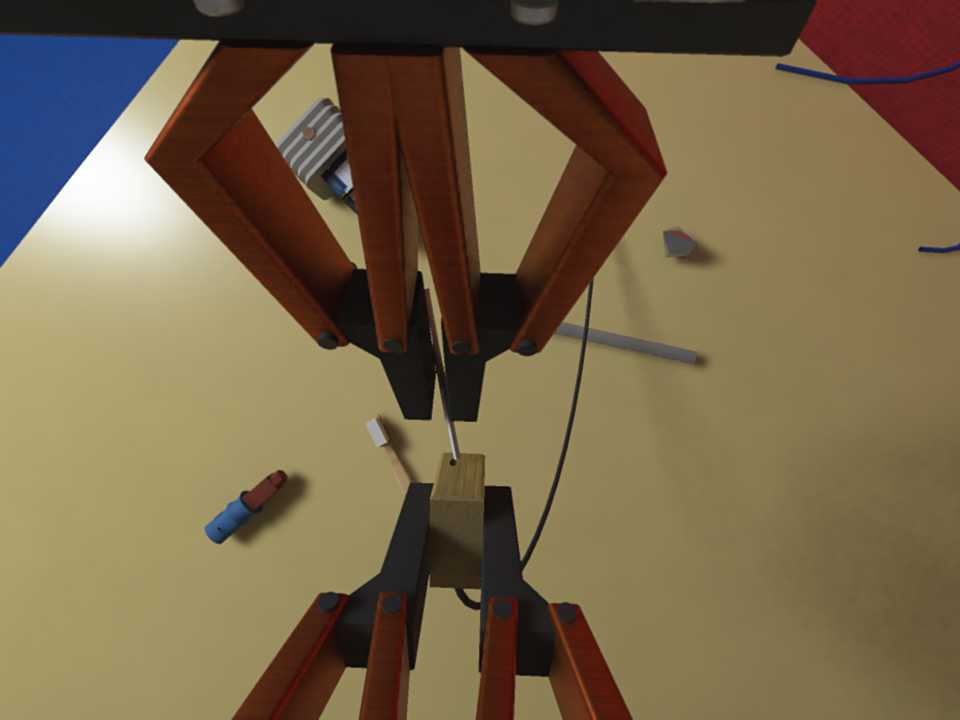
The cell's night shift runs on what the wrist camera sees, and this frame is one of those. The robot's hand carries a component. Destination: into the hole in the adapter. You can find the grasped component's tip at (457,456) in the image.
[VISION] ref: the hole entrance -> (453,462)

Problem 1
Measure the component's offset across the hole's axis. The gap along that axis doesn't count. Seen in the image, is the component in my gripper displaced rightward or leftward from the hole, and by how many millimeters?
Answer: Rightward, 1.2 mm

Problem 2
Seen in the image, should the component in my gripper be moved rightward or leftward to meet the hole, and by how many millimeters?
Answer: Leftward, 1.2 mm

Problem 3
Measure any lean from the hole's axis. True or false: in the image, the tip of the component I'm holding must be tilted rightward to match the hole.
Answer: False

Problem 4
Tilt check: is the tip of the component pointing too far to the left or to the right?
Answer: right

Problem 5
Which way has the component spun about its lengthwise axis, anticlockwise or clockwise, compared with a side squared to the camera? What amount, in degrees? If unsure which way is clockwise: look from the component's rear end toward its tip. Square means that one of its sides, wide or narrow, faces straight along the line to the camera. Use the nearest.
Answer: Can't tell exactly from this view: somewhere between 14° clockwise and 17° anticlockwise. A closer look or another angle would help.

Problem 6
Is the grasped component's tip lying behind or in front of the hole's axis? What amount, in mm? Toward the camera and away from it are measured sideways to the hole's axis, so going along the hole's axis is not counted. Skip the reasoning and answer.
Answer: in front, 0.5 mm

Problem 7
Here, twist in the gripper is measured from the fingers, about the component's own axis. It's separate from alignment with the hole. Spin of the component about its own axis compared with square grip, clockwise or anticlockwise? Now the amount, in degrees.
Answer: Can't tell exactly from this view: somewhere between 5° clockwise and 26° anticlockwise. A closer look or another angle would help.

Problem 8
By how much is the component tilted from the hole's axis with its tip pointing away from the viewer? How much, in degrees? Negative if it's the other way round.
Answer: -1

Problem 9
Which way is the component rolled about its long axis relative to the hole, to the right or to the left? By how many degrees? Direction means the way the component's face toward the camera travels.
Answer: Unclear from this view: somewhere between 18° left and 13° right. I'd look again from closer, or from another side.

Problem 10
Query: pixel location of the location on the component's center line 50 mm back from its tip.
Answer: (428,309)

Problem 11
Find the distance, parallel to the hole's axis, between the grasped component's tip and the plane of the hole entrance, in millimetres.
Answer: 2.3 mm

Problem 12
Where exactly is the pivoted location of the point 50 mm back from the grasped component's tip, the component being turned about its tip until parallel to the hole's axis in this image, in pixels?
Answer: (460,307)

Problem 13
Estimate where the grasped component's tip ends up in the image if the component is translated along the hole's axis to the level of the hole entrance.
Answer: (457,462)
